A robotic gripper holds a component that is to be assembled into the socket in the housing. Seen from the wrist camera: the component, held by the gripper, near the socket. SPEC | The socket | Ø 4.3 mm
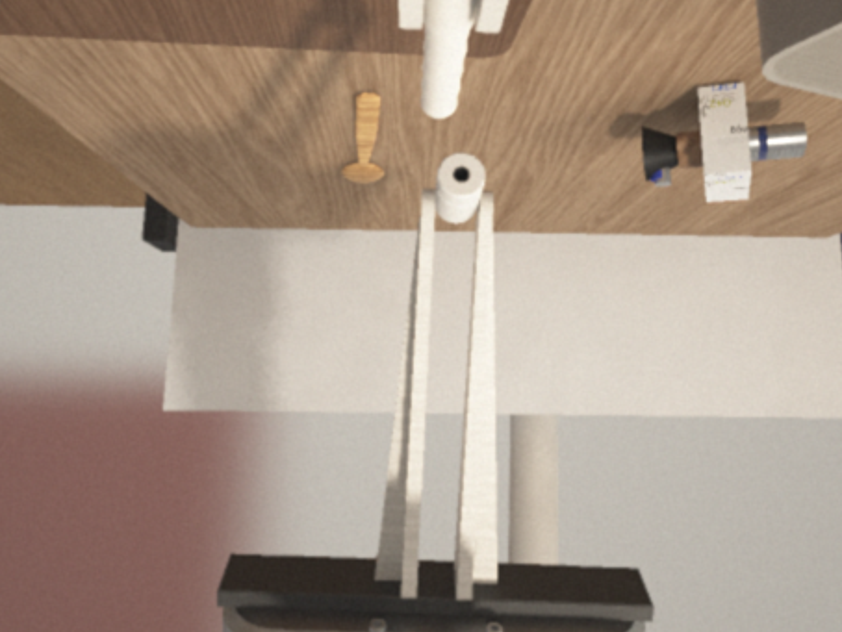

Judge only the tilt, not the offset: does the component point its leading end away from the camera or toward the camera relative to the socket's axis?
away
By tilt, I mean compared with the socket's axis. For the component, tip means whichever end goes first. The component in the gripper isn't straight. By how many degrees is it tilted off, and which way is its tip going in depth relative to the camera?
2°, tip away from the camera
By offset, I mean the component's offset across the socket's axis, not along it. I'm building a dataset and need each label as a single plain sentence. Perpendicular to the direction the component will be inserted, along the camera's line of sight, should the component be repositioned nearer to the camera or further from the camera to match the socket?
It should be repositioned nearer to the camera.
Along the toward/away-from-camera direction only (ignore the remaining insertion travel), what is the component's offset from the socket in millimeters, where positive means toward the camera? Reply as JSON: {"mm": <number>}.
{"mm": -2.5}
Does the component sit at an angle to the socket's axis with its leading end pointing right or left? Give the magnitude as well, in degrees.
0 degrees
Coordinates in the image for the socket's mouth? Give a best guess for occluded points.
[461, 174]
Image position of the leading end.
[437, 111]
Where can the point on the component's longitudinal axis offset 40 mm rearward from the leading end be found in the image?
[448, 18]
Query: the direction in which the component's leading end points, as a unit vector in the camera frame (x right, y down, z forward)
[-0.03, 0.25, 0.97]
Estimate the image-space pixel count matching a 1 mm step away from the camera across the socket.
3.7
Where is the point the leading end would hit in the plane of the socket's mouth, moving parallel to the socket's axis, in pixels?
[432, 160]
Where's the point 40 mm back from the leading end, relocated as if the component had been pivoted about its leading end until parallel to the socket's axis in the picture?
[447, 9]
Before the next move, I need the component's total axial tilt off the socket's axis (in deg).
2 degrees
